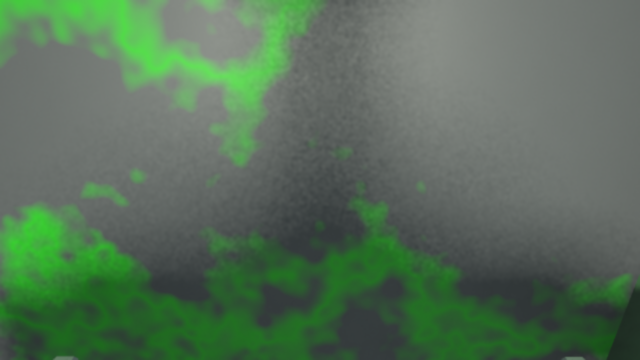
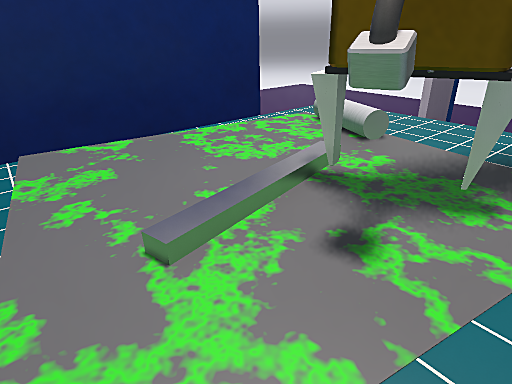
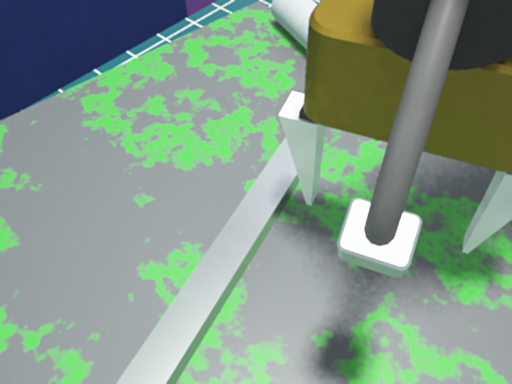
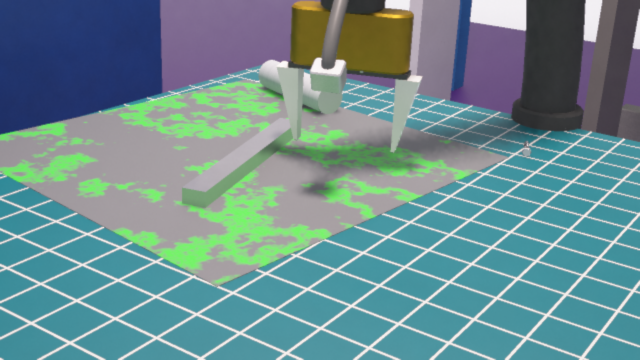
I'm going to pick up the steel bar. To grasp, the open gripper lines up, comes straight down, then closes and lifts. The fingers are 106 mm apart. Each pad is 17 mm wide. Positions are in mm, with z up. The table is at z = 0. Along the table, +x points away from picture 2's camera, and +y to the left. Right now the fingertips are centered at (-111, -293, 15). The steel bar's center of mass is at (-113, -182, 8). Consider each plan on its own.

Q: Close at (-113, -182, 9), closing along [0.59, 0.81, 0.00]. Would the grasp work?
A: Yes.

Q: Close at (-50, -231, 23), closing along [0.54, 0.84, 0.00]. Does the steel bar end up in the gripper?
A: No.

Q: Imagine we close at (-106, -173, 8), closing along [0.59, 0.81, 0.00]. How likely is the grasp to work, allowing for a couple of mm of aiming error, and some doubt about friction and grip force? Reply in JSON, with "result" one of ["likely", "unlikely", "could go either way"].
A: {"result": "likely"}
